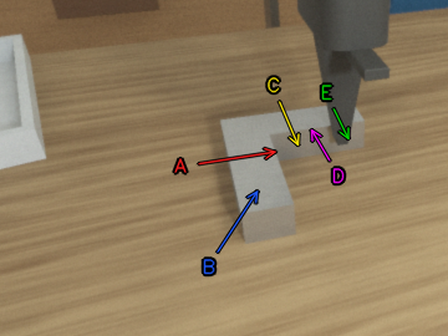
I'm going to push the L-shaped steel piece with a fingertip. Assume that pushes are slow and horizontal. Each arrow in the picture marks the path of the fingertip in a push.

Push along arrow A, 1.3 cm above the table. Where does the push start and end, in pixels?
From (198, 163) to (274, 152)

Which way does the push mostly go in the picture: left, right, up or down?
right

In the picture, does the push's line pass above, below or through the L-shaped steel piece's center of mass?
Through it

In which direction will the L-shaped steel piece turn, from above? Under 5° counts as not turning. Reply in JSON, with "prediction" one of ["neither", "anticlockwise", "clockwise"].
{"prediction": "neither"}
